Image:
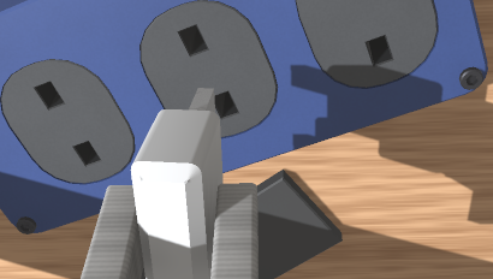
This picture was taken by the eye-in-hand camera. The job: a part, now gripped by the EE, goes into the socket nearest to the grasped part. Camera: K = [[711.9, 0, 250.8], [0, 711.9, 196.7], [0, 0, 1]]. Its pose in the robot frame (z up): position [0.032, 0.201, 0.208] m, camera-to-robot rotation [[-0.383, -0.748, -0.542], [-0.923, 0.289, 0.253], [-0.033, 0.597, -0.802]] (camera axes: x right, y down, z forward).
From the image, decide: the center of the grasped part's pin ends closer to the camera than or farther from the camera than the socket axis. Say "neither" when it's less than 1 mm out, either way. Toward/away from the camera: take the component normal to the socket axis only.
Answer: Farther
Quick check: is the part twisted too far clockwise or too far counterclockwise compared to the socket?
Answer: clockwise
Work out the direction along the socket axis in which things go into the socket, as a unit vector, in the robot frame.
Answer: [0.00, 0.00, -1.00]
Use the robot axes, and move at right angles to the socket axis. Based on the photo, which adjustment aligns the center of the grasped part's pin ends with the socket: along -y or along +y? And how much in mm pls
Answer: +y, 0.5 mm
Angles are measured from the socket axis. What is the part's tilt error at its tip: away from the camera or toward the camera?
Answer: The tip is off by 2° away from the camera.
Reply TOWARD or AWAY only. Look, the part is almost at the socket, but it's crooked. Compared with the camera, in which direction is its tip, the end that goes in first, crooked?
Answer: AWAY
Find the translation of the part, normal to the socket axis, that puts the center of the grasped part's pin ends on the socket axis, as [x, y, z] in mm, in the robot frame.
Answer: [4.2, 0.5, 0.0]
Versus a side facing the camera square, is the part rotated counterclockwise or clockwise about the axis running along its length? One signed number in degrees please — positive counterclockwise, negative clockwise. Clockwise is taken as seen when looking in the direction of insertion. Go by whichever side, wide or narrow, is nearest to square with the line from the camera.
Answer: 20
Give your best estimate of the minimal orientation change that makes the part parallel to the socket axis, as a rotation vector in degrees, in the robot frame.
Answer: [4, -4, 0]
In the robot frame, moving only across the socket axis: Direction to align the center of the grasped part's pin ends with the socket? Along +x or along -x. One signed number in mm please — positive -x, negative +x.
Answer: -4.2
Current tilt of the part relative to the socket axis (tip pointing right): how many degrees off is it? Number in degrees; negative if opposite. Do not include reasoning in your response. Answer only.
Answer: 6
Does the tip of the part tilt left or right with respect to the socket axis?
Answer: Right
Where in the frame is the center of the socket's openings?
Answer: (209,74)
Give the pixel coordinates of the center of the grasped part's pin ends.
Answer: (209,137)
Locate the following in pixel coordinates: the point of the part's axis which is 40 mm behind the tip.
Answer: (176,229)
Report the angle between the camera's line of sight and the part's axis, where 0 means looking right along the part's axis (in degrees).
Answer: 31°
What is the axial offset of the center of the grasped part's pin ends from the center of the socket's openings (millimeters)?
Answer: 28.4 mm
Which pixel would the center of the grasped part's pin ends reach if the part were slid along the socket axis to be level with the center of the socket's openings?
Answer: (217,85)
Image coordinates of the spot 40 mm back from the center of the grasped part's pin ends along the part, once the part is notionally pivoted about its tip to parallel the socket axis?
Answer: (194,236)
